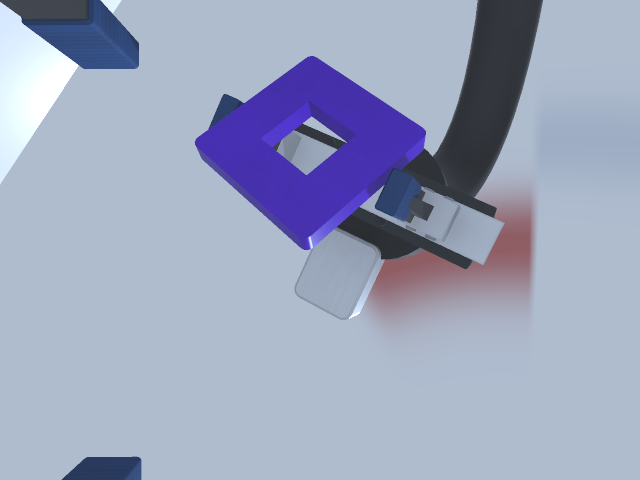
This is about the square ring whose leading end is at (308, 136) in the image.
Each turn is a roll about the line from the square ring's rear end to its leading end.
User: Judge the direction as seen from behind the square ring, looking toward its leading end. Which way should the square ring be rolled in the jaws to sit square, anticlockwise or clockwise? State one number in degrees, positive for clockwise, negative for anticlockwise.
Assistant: +15.0
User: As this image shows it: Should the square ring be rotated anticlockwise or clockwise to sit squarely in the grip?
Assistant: anticlockwise
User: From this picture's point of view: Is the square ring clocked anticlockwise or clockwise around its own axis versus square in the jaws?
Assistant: clockwise
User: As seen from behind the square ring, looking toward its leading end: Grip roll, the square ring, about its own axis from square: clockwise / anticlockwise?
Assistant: anticlockwise
